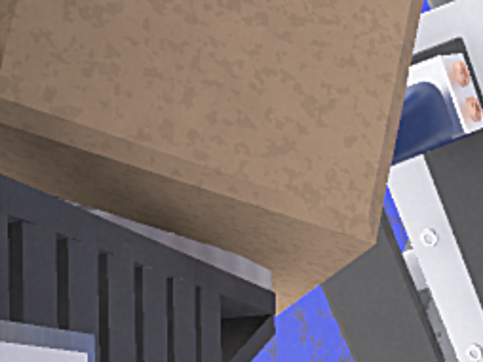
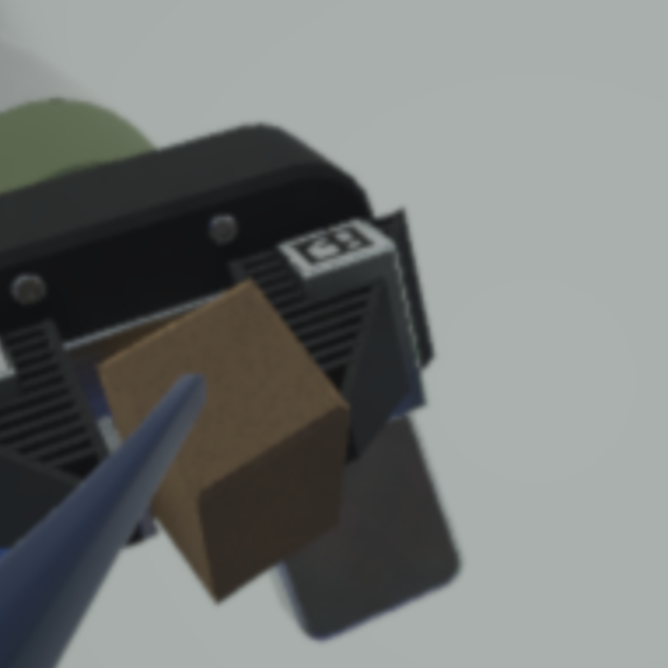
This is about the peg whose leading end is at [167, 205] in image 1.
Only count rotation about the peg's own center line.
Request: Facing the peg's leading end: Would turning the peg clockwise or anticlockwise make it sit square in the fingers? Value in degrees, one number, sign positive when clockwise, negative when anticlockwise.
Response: +11.8

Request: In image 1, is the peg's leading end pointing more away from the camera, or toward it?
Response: away

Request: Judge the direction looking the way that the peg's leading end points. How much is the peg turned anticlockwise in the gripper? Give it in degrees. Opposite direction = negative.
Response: -11.8

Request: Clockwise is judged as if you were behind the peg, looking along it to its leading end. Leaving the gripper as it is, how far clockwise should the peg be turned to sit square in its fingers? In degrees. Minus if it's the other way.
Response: -11.8
